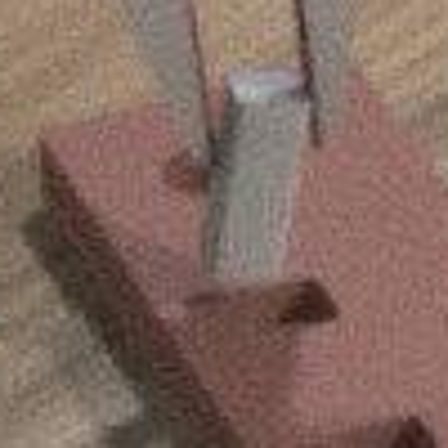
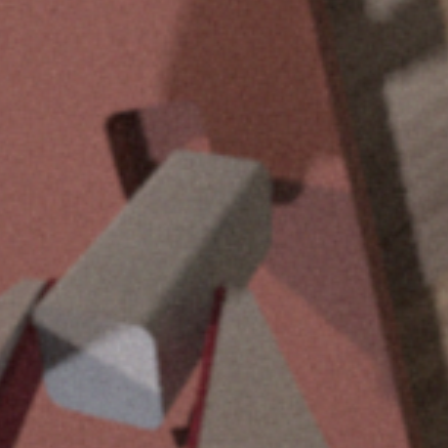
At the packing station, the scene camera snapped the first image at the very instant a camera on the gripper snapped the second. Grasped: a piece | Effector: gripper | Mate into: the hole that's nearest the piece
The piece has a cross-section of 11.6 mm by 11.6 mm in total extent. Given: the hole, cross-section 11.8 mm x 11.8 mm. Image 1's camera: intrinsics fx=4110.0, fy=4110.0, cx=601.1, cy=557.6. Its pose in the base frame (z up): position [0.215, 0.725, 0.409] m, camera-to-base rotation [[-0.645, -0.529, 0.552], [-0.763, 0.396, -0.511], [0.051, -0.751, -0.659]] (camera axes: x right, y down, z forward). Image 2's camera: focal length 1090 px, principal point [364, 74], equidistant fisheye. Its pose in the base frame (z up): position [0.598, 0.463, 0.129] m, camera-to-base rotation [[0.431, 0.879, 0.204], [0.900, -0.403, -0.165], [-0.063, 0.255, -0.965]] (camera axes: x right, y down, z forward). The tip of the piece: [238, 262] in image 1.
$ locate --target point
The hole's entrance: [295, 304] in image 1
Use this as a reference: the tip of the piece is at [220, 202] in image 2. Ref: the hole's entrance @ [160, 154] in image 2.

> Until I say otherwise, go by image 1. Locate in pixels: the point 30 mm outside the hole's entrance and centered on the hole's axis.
[295, 147]

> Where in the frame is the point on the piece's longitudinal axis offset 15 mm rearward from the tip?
[253, 175]

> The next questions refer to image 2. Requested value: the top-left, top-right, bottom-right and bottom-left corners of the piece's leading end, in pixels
[168, 147], [270, 163], [272, 256], [175, 239]

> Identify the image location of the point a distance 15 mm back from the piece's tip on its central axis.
[165, 277]

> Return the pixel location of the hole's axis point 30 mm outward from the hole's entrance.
[82, 262]

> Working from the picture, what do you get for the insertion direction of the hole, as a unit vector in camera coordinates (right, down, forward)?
[0.06, -0.25, 0.97]

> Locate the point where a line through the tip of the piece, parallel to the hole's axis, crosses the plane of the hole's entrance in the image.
[233, 178]

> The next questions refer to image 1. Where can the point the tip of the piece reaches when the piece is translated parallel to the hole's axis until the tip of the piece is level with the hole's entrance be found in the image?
[239, 300]

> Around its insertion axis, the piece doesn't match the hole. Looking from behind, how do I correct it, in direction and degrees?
Counter-clockwise by 14°

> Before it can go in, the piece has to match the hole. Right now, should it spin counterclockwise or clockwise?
counterclockwise

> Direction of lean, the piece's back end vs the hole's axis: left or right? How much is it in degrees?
Right, 9°

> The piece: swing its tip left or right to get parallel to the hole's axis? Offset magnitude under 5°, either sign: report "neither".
Right

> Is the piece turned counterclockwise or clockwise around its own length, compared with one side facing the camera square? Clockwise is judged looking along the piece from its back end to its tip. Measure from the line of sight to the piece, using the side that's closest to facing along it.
Counterclockwise

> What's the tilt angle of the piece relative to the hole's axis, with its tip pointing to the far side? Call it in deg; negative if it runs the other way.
-11

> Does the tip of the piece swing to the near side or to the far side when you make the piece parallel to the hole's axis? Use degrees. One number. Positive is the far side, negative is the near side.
11

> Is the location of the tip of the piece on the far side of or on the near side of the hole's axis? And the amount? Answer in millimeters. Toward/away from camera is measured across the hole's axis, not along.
Far side, 1 mm

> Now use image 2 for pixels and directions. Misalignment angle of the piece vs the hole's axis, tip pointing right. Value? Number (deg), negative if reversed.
11
